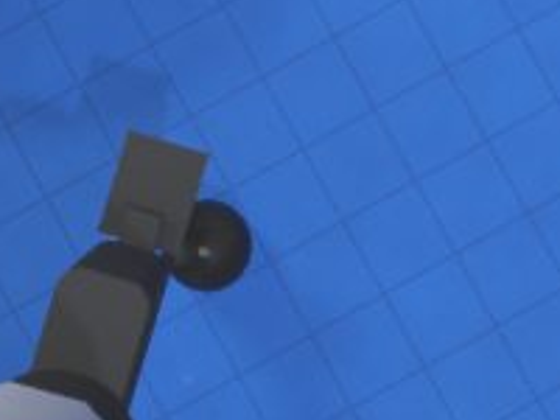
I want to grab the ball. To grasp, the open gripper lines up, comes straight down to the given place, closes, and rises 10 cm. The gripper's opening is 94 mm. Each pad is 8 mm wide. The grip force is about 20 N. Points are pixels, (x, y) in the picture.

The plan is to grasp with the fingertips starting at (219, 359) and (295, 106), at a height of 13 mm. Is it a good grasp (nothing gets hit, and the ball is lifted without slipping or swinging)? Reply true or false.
false
